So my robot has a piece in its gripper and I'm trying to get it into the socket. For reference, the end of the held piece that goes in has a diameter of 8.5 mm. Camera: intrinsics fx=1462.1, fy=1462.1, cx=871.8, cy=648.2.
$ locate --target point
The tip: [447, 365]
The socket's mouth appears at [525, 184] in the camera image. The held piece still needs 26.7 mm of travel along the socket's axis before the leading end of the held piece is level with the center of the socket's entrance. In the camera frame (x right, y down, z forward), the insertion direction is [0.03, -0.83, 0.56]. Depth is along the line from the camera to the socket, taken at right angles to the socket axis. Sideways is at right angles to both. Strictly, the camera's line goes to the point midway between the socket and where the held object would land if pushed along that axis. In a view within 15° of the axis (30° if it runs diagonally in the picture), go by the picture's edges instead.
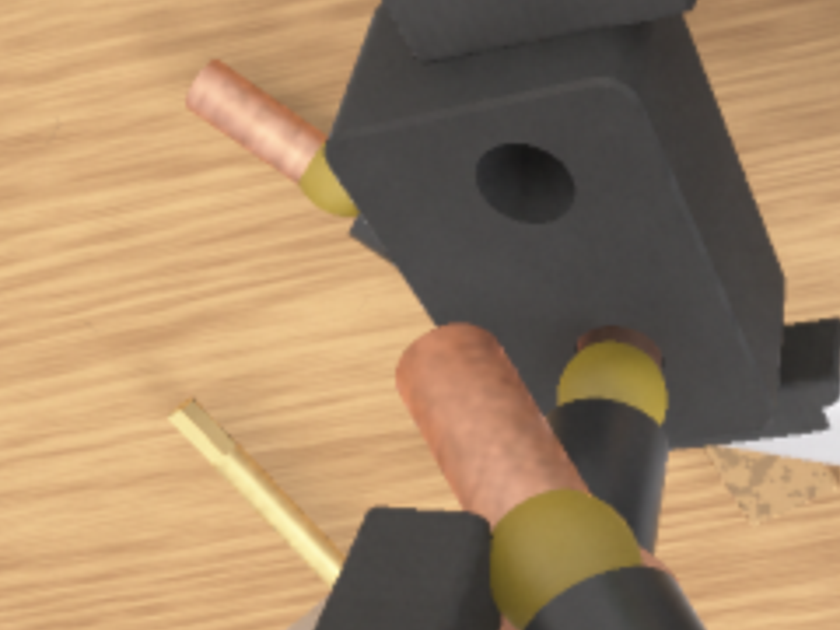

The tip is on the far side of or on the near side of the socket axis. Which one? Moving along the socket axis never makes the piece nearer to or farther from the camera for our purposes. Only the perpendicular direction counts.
Near side

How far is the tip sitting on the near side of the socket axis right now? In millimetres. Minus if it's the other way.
4

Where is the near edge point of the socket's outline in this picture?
[535, 146]

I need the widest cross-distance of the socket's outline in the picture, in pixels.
104 px

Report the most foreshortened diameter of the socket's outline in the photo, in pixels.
76 px

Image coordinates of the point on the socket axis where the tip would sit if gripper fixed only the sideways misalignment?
[472, 404]

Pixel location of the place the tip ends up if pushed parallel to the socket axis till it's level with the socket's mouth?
[504, 144]
